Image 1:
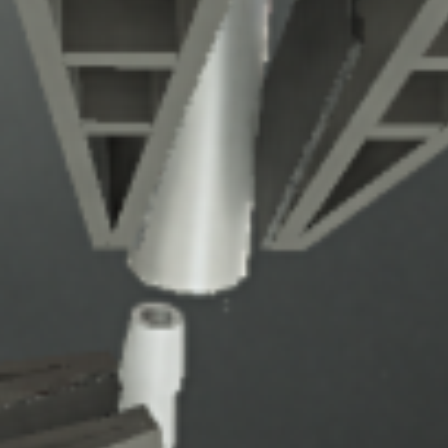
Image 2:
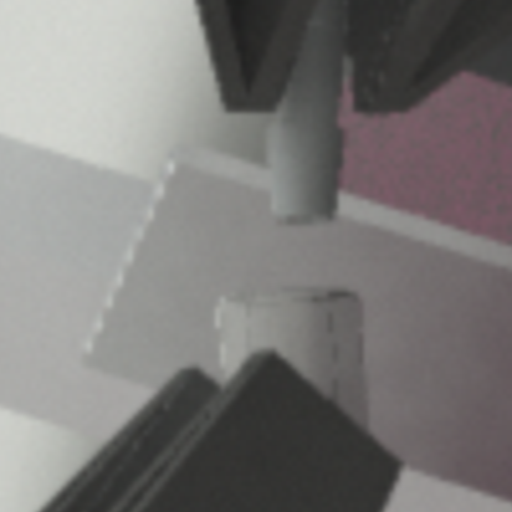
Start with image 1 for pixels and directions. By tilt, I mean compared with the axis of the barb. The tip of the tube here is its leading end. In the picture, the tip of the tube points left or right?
right
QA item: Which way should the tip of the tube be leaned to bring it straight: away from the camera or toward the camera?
The tip should be leaned 6° away from the camera.
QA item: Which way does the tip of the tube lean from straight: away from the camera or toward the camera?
The tip leans 6° toward the camera.
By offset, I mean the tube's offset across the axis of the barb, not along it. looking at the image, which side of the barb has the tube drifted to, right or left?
right
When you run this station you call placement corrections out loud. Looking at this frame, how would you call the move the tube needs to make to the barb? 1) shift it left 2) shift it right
1
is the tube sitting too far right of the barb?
yes
